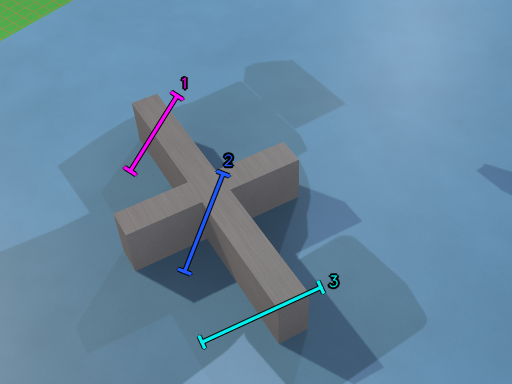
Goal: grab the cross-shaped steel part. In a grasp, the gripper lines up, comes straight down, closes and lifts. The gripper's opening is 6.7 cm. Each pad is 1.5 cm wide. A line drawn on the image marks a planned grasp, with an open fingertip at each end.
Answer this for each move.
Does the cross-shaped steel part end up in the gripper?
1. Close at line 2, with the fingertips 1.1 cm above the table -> Yes
